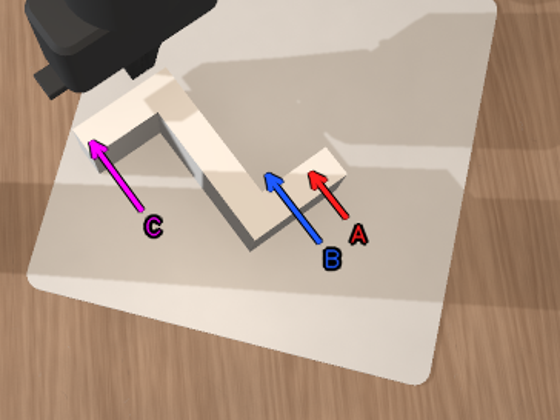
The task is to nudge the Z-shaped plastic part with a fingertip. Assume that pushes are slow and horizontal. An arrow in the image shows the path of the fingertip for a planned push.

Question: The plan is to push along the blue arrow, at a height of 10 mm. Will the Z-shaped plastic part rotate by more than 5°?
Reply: Yes
